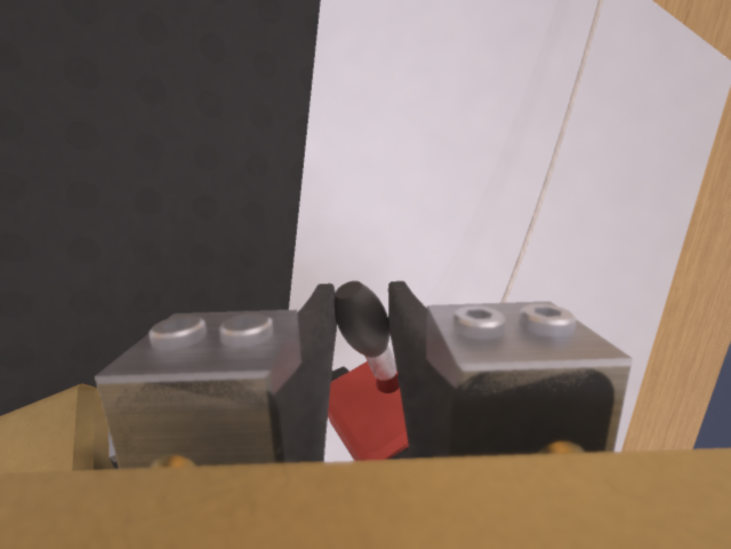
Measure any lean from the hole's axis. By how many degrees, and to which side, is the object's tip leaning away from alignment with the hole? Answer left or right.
11 degrees, right

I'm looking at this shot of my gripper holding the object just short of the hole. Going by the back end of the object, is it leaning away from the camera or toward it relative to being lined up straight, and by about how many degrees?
Away from the camera, 5°

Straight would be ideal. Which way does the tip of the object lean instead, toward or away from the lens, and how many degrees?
Toward the lens, 5°

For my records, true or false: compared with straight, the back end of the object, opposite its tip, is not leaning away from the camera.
False

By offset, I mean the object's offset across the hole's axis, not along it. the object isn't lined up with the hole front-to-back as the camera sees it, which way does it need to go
back, away from the camera

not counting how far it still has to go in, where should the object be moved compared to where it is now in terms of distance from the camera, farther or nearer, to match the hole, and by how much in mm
farther, 2.9 mm

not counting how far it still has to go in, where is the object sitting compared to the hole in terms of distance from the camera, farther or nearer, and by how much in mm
nearer, 2.9 mm
